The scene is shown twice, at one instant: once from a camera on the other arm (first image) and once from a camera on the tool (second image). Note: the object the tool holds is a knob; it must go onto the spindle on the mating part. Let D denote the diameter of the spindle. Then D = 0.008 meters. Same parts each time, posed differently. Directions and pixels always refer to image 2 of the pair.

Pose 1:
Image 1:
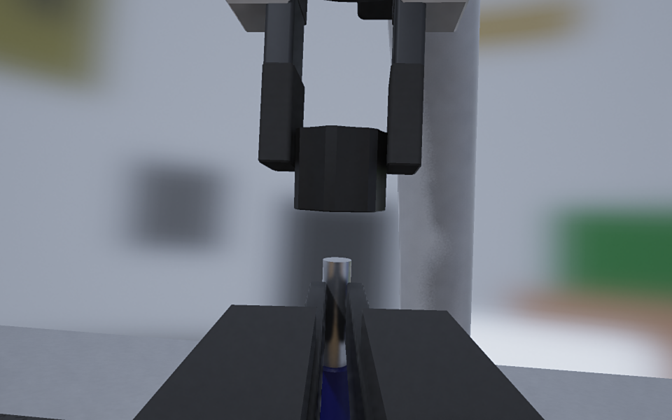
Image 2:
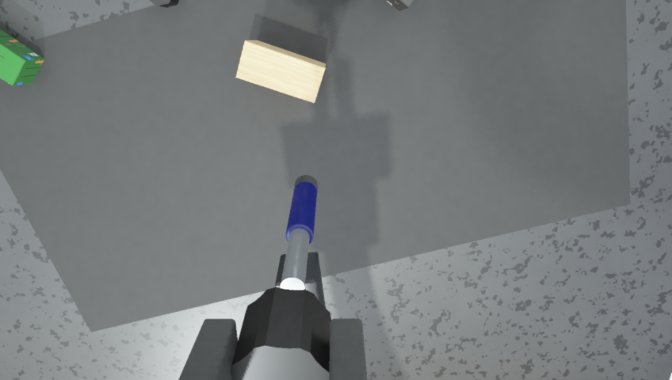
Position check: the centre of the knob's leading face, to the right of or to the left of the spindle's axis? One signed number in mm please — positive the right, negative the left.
0.0

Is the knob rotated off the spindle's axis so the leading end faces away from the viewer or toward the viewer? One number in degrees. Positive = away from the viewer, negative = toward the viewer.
0.0

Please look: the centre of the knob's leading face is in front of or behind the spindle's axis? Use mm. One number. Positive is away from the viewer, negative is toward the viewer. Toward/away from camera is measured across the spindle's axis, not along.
0.0
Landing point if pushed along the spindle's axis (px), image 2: (292, 287)
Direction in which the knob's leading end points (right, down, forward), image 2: [0.00, -0.47, 0.88]

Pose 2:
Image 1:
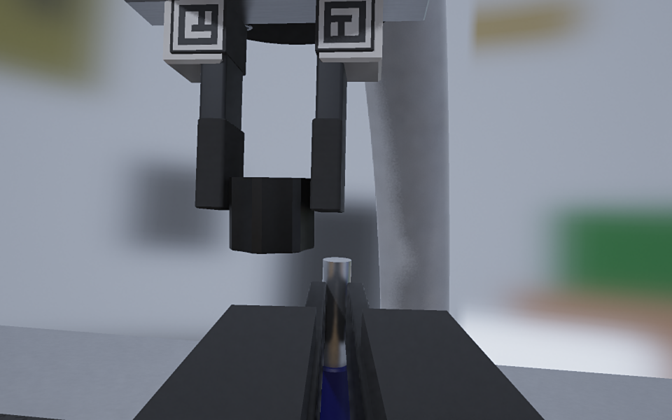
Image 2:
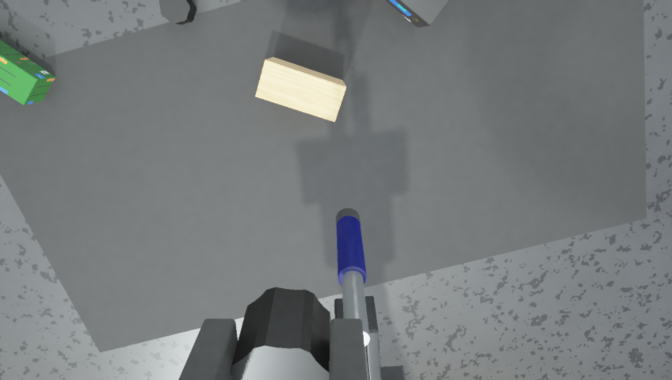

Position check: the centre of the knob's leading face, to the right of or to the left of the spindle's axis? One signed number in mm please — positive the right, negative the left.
-21.4

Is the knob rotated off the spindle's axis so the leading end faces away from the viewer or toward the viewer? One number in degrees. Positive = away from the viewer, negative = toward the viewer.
-0.5

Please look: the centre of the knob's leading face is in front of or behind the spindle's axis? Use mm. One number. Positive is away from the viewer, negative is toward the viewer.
-9.7
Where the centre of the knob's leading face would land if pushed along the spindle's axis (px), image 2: (288, 316)
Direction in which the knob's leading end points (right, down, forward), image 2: [0.00, -0.47, 0.88]

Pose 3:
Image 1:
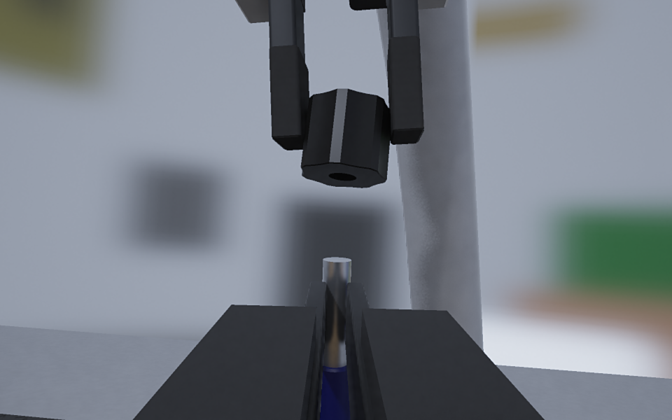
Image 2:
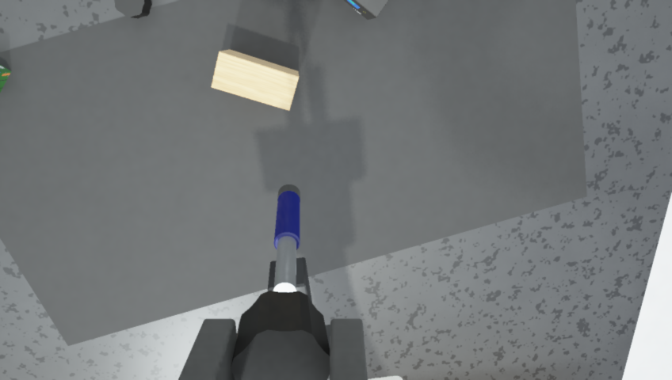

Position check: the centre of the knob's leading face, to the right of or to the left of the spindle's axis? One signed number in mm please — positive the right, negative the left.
-0.3

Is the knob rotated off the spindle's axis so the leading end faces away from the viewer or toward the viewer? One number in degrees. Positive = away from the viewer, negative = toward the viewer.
+14.9

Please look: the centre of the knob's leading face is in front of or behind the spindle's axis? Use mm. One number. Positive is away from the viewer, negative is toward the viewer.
-6.6
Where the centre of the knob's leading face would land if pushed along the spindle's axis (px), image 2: (284, 277)
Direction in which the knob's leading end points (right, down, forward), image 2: [-0.12, -0.23, 0.97]

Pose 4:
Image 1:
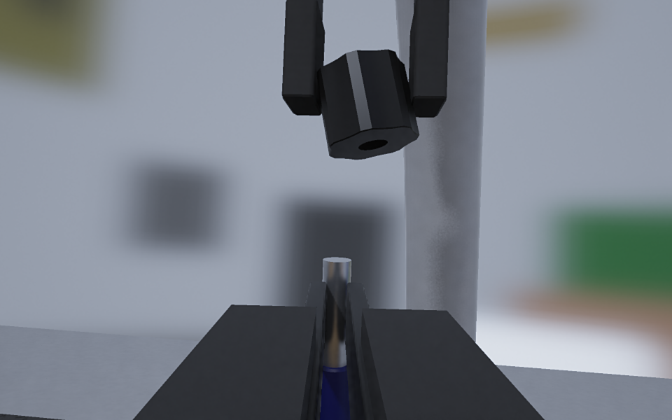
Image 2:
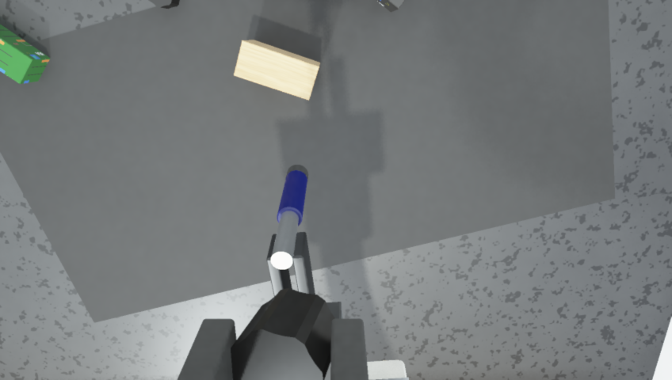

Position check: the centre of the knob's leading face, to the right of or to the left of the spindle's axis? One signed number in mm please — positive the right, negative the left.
+8.9

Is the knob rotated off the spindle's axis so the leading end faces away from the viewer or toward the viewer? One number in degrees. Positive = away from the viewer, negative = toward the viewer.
+10.1

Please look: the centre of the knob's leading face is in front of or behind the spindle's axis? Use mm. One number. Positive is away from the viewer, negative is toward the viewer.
-1.5
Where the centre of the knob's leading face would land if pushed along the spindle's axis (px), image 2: (305, 260)
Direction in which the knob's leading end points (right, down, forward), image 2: [0.22, -0.26, 0.94]

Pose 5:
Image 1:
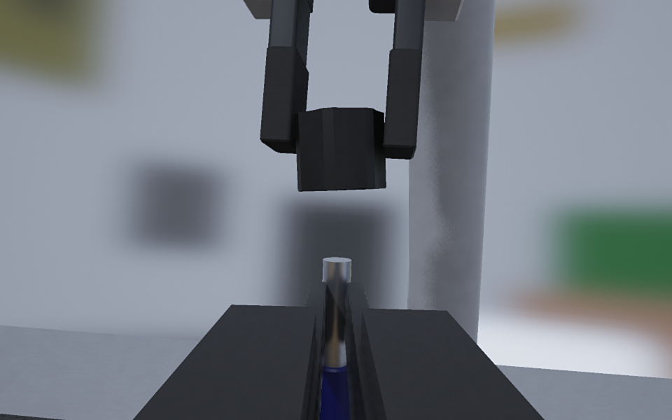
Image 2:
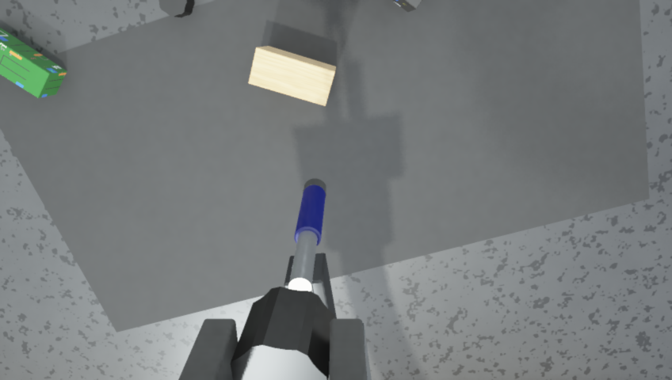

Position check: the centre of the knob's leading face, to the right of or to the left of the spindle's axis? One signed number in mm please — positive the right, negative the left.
-0.7

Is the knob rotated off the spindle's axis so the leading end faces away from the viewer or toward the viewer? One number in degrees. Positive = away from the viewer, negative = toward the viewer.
-0.9

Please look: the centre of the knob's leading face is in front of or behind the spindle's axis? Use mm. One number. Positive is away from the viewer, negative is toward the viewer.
-4.7
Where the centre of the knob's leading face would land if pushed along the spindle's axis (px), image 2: (299, 276)
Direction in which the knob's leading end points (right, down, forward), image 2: [0.09, -0.47, 0.88]
